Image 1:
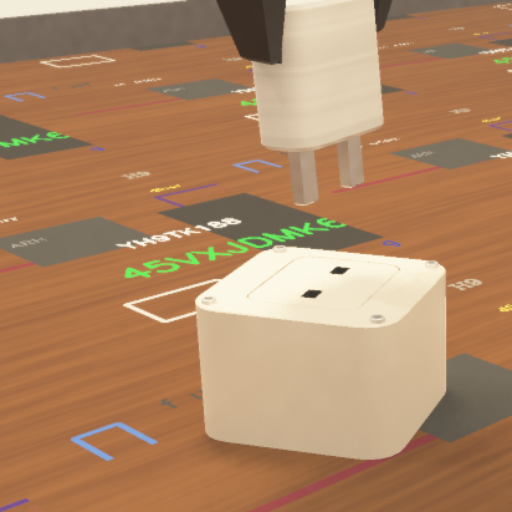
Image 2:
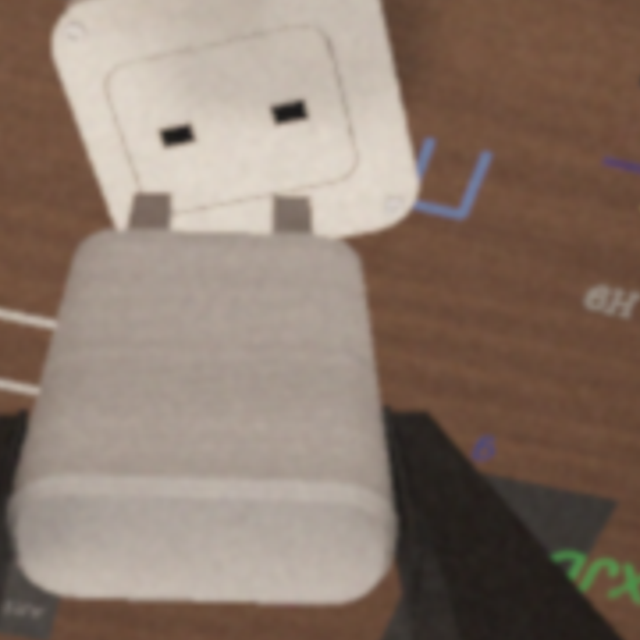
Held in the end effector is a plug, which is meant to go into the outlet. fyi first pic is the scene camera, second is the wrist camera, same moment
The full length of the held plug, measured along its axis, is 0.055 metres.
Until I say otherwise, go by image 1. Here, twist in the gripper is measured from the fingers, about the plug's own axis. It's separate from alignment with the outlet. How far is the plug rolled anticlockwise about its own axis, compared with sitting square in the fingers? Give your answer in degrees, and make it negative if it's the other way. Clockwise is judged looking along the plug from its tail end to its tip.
0

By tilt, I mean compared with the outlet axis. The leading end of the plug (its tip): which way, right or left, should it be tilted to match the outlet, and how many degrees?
Left, 3°

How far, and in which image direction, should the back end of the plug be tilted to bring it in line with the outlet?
3° to the right

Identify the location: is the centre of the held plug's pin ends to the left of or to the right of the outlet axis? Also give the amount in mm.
2 mm right

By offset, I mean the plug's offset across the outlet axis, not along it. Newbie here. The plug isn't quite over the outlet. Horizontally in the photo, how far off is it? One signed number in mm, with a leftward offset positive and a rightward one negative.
-2 mm

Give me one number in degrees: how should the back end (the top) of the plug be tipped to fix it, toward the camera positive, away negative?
+2°

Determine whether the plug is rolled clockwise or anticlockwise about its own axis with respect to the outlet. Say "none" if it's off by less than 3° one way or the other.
Clockwise

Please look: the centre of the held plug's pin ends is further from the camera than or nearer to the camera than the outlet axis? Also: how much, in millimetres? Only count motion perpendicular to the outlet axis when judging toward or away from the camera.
1 mm nearer
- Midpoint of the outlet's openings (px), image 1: [326, 281]
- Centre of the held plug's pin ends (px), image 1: [330, 194]
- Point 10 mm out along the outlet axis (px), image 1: [324, 249]
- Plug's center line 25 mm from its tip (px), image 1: [321, 107]
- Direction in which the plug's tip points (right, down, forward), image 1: [0.03, 0.93, 0.36]
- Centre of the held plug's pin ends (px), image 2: [222, 201]
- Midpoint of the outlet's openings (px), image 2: [232, 124]
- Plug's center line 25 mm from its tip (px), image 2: [214, 324]
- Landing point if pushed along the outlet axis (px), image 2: [229, 114]
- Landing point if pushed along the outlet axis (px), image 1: [333, 282]
